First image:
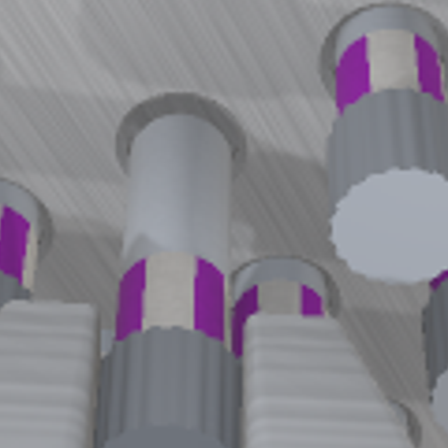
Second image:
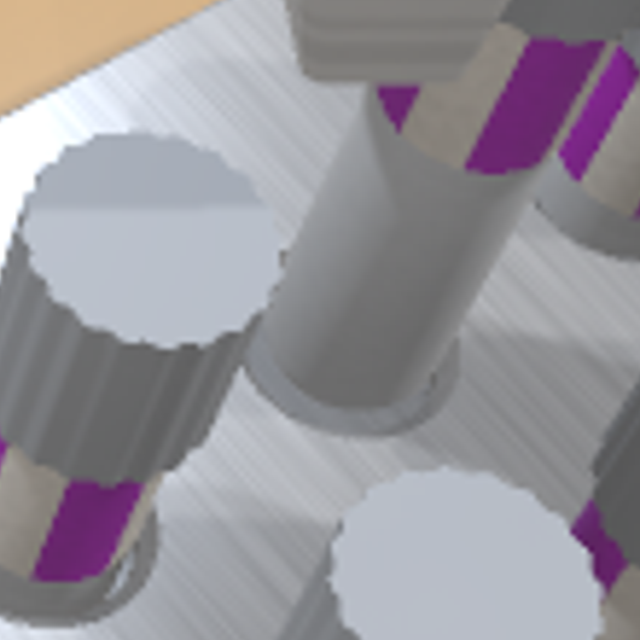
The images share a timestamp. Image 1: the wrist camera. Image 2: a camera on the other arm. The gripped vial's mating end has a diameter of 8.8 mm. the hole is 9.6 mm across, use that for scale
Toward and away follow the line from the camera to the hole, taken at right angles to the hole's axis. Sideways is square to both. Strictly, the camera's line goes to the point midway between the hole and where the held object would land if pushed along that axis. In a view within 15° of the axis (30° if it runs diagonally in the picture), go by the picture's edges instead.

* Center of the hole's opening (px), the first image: (181, 148)
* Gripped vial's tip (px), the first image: (181, 152)
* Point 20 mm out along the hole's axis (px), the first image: (174, 294)
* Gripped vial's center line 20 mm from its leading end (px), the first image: (174, 298)
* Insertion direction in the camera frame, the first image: [-0.02, -0.72, 0.69]
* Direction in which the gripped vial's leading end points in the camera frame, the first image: [-0.02, -0.72, 0.69]
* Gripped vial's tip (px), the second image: (347, 342)
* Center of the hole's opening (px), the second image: (345, 339)
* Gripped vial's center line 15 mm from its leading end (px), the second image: (442, 155)
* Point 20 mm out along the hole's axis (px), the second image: (475, 82)
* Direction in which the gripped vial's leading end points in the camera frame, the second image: [-0.11, 0.48, 0.87]
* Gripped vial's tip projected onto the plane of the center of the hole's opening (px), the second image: (346, 344)
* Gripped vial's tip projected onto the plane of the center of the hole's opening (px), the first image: (181, 150)

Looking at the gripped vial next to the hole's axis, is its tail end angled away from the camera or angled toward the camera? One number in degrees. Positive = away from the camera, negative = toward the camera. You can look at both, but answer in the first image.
0.0

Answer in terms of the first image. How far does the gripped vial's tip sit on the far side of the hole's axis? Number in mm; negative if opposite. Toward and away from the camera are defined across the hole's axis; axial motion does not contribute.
0

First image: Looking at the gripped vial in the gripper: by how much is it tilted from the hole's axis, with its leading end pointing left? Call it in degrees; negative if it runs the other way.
0.0
